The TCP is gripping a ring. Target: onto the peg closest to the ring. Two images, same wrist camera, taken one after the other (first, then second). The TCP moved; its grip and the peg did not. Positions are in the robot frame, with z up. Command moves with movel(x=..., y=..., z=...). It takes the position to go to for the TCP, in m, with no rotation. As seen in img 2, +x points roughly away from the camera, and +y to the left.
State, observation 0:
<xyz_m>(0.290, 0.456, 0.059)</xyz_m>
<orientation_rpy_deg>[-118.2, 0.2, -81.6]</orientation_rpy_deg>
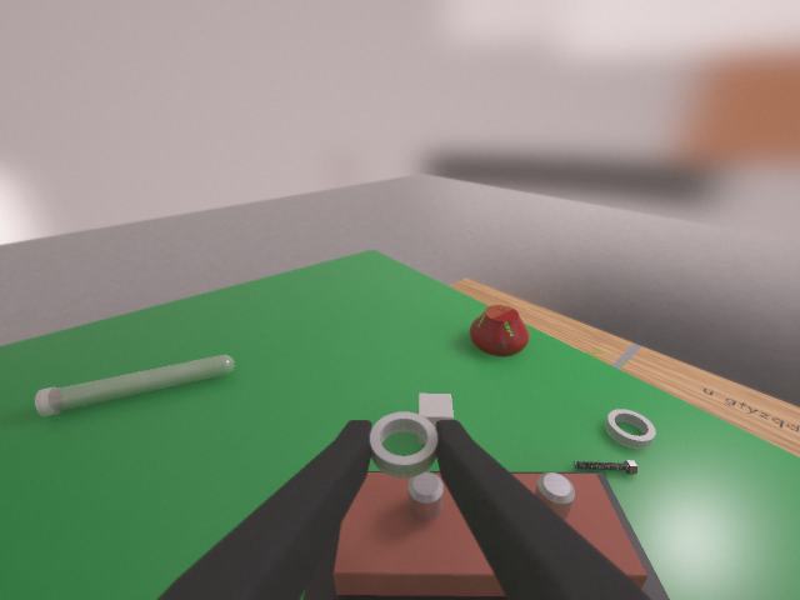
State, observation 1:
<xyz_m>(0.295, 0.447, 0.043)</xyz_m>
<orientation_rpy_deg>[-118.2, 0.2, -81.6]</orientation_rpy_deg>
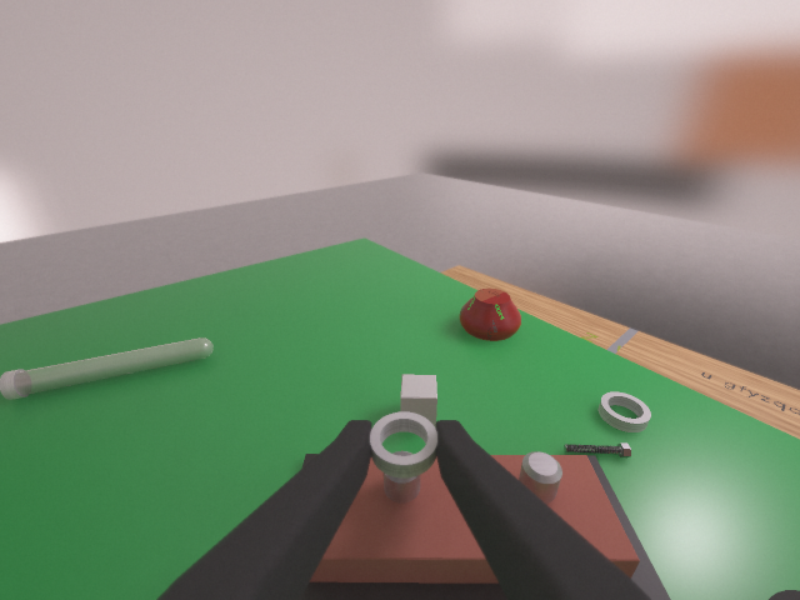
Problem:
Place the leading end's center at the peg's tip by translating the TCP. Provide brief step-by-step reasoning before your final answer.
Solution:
Now at (0.295, 0.447, 0.043)
Move by (0.000, 0.001, -0.007)
x: 0.295 + 0.000 = 0.295
y: 0.447 + 0.001 = 0.448
z: 0.043 - 0.007 = 0.036
Answer: movel(x=0.295, y=0.448, z=0.036)

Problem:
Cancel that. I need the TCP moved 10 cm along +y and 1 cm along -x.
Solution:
movel(x=0.285, y=0.547, z=0.043)
